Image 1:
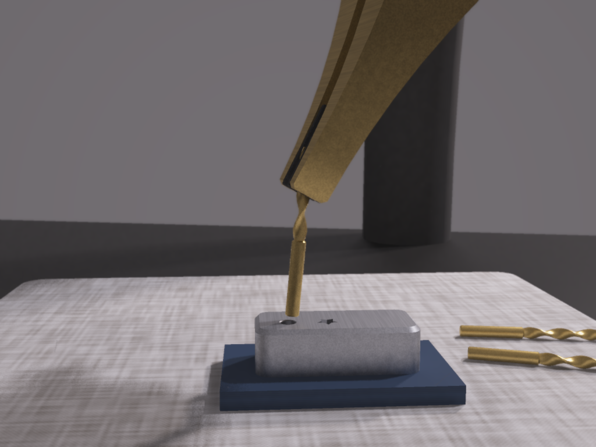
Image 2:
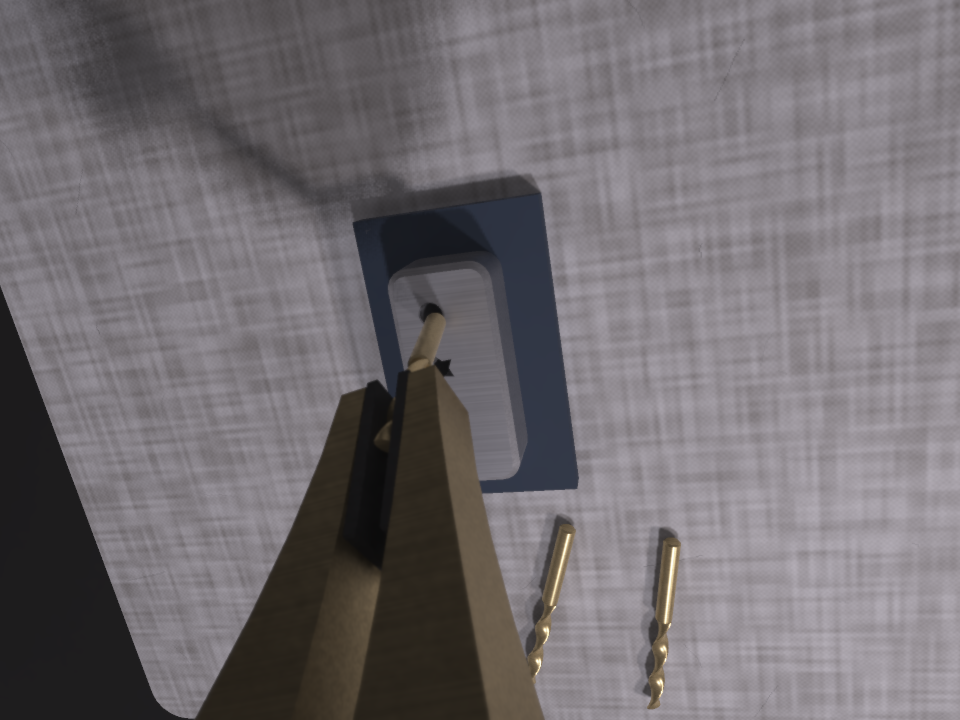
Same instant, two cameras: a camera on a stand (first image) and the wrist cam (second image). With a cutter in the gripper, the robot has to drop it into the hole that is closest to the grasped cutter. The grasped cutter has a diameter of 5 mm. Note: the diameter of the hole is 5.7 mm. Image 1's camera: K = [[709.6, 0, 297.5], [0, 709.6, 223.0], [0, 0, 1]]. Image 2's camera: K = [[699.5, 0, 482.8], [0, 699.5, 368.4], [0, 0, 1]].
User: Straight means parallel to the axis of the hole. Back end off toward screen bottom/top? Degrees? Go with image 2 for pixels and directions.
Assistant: Toward screen bottom, 5°
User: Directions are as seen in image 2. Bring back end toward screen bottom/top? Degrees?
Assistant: Toward screen top, 5°
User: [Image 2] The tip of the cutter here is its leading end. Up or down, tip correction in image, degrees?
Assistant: Down 5°
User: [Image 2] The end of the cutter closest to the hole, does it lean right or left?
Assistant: It leans left.
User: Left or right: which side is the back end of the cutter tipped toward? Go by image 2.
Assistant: Right
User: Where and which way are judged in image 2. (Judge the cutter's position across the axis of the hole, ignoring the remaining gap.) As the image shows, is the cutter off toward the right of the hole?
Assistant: Yes
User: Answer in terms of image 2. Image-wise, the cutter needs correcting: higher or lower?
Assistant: Higher
